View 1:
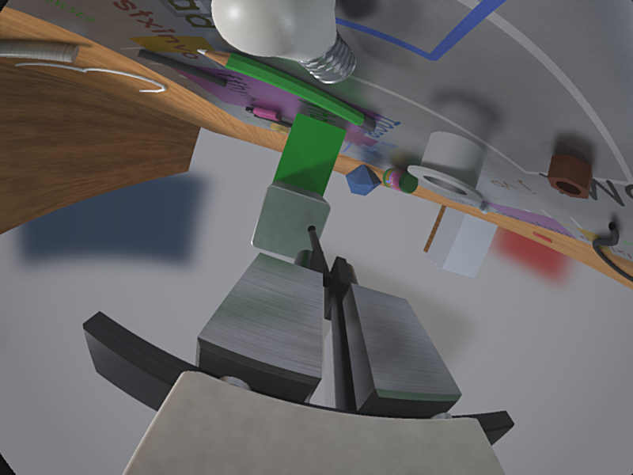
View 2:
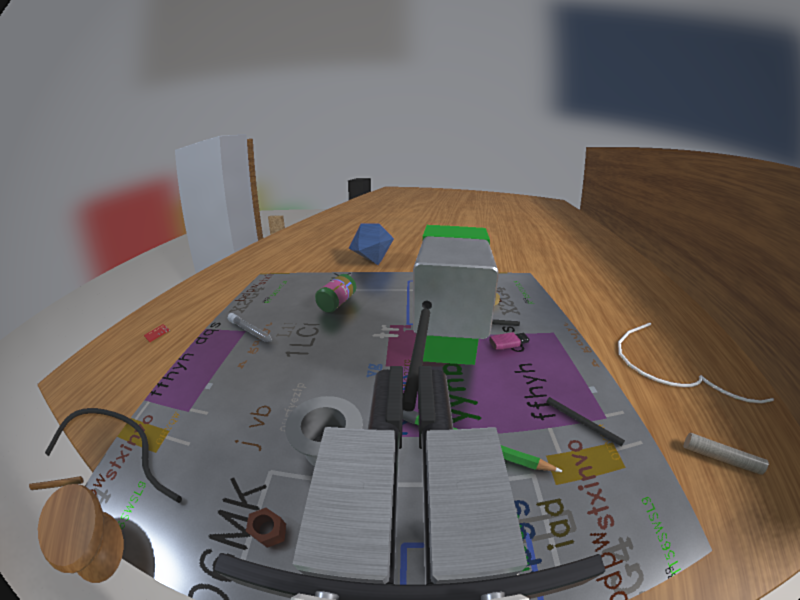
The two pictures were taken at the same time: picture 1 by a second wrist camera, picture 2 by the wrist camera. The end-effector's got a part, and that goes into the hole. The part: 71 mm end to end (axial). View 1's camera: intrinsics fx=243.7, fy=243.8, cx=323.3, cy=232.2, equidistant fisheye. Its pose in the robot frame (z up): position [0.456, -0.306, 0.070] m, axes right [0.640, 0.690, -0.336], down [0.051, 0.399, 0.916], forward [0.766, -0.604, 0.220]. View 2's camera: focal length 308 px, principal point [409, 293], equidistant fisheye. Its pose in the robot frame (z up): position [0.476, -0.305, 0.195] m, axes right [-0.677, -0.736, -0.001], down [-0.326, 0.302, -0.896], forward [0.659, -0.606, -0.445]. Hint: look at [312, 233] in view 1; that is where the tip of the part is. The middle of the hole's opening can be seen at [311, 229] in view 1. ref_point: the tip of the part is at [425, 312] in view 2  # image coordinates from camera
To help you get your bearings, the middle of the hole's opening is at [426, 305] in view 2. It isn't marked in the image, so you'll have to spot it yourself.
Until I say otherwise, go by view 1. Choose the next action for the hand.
It's lined up and straight, so slide it straight in.
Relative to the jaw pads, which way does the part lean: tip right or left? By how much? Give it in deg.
left, 8°
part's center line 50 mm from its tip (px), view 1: [320, 262]
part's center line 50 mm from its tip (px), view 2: [414, 371]
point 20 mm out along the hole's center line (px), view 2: [423, 323]
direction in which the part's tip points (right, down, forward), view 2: [0.14, -0.44, 0.89]
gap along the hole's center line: 9 mm
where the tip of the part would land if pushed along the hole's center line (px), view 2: [427, 304]
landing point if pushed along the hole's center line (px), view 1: [311, 229]
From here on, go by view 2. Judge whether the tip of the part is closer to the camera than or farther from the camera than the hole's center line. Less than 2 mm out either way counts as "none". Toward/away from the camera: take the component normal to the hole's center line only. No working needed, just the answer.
none
